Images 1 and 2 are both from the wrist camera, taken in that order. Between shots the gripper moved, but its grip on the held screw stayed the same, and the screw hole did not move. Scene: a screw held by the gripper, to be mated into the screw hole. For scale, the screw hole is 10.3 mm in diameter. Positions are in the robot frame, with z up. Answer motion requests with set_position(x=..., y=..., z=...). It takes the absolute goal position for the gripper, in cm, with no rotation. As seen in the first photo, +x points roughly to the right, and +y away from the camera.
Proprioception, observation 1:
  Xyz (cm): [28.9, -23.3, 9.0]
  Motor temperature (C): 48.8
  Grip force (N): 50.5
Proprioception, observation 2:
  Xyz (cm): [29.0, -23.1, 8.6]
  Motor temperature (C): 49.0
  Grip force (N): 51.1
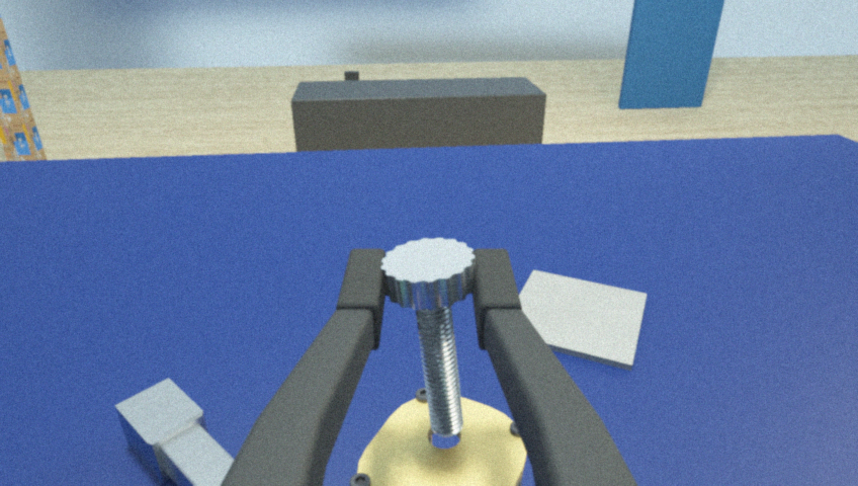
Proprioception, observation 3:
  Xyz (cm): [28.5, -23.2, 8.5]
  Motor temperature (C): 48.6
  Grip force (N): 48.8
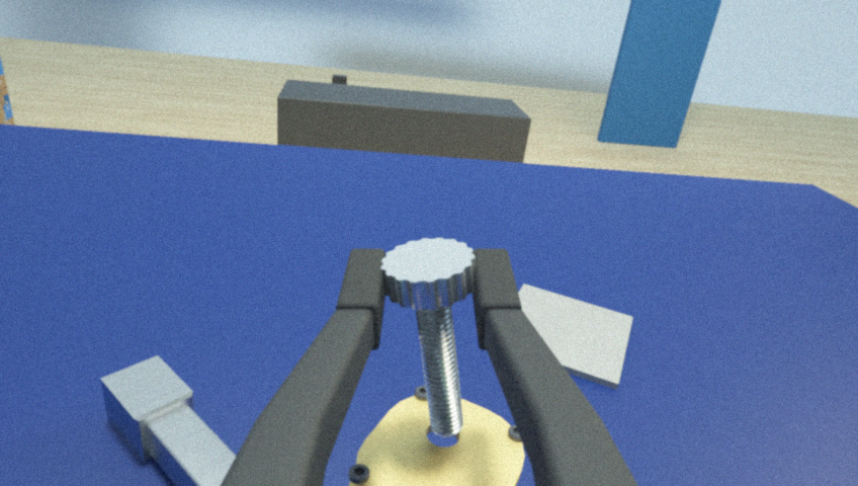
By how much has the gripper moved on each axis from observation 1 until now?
[-0.4, 0.1, -0.5]
